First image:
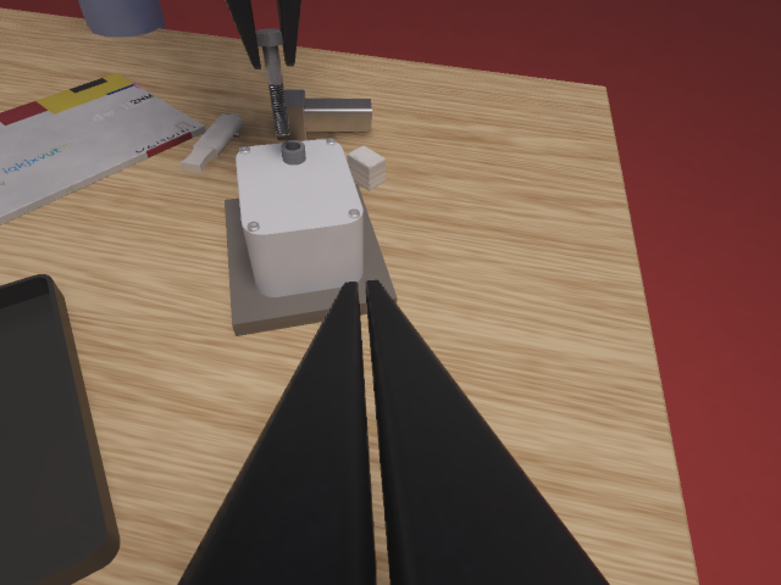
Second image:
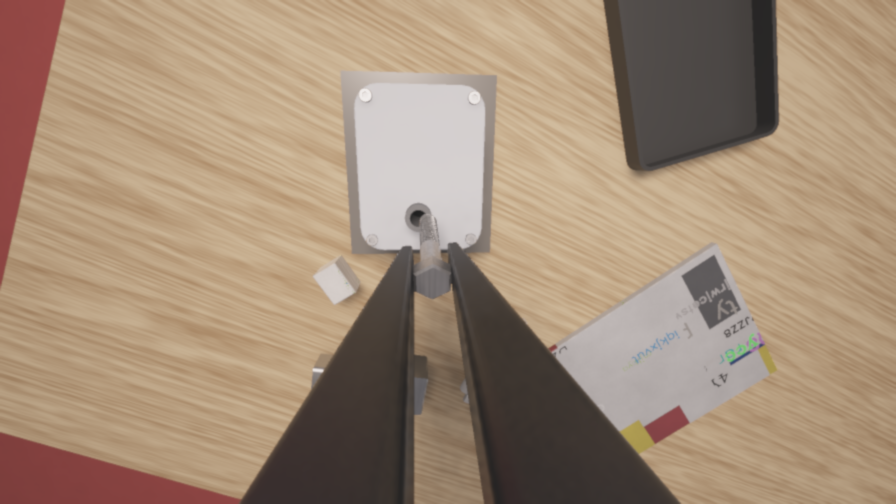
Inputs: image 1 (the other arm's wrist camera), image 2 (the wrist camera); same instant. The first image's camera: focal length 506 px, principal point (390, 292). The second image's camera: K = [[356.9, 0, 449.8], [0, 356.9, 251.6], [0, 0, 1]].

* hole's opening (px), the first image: (292, 146)
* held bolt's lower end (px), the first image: (283, 133)
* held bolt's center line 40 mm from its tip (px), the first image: (270, 51)
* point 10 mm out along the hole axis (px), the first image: (291, 129)
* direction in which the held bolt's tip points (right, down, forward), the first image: [0.03, 0.83, 0.56]
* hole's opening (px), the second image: (418, 218)
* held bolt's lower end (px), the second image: (428, 221)
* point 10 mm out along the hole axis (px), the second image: (418, 222)
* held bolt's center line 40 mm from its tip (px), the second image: (431, 268)
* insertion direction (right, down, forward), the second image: [-0.08, -0.25, 0.96]
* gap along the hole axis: 0.8 cm
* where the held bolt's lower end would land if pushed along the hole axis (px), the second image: (427, 218)
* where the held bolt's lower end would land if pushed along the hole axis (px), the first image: (284, 147)
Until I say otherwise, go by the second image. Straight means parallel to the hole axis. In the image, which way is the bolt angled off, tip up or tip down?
Tip up
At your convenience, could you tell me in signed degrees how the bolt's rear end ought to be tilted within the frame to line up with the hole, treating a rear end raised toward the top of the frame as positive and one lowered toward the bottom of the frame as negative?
+15°
